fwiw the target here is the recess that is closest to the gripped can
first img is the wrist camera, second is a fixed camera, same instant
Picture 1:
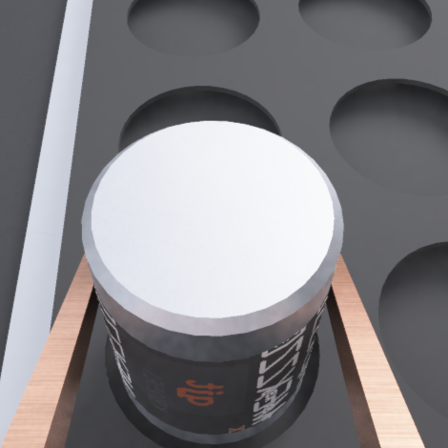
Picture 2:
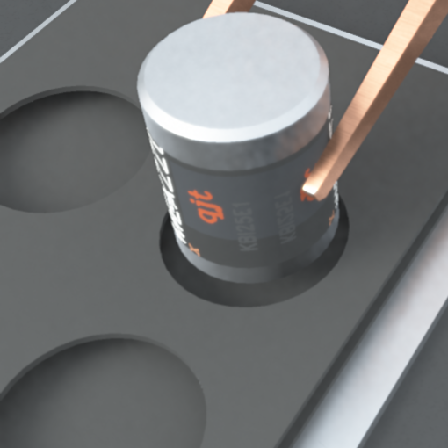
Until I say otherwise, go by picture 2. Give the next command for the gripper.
It's lined up and straight, so guide it straight in.

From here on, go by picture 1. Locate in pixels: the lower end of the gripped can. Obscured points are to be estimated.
(212, 348)

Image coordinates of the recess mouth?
(212, 343)

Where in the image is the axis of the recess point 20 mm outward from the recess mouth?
(212, 306)

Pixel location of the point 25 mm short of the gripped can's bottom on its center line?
(212, 299)

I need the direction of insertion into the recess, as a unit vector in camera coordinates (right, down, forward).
[0.00, 0.66, 0.75]

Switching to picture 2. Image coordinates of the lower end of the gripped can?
(258, 221)

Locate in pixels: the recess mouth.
(255, 229)

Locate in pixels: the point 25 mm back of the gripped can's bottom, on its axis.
(248, 162)

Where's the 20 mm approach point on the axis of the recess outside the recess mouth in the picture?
(247, 182)

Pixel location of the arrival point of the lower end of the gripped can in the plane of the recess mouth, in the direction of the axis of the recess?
(258, 224)

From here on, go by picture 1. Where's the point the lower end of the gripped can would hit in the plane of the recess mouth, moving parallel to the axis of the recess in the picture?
(212, 350)

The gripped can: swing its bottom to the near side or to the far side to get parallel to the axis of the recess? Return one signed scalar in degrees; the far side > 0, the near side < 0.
0
